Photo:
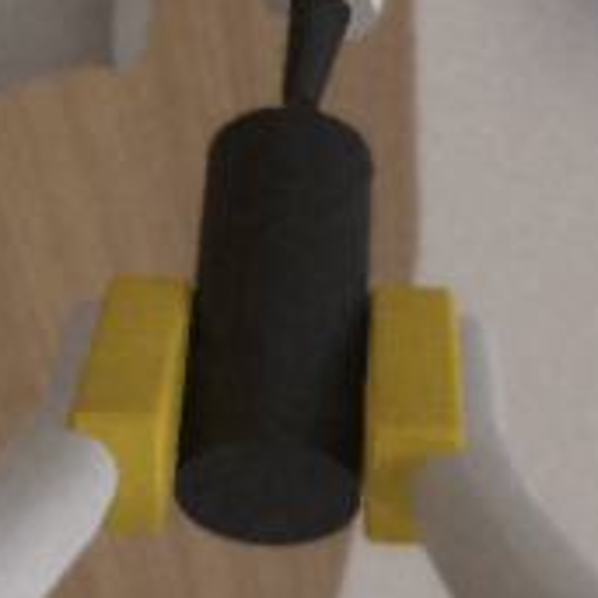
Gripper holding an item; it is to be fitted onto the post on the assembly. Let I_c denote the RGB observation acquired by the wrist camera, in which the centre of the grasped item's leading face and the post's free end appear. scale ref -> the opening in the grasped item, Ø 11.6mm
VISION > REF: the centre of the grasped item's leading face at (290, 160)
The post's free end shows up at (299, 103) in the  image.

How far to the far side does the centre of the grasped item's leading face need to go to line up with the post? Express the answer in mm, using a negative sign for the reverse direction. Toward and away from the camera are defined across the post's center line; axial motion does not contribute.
2.8
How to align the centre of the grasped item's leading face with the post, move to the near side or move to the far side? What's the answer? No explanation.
far side
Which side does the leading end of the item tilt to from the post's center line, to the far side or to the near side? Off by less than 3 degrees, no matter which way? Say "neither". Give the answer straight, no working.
far side
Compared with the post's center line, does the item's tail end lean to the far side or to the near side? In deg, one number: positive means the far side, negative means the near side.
-15
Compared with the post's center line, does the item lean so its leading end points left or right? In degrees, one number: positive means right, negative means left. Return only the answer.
-6
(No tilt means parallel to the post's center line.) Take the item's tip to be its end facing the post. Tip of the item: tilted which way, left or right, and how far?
6° to the left
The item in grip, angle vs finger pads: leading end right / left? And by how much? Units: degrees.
0 degrees
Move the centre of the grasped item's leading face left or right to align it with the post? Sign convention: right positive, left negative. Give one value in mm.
-0.3
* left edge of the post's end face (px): (280, 99)
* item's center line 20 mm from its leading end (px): (276, 356)
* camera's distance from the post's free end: 18.0 cm
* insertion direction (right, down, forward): [0.20, -0.88, 0.43]
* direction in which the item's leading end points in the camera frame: [0.07, -0.76, 0.65]
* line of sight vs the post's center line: 61 degrees
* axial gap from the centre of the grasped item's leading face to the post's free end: 7.0 mm
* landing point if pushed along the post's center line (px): (306, 88)
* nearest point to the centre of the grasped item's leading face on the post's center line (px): (283, 175)
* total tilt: 16 degrees
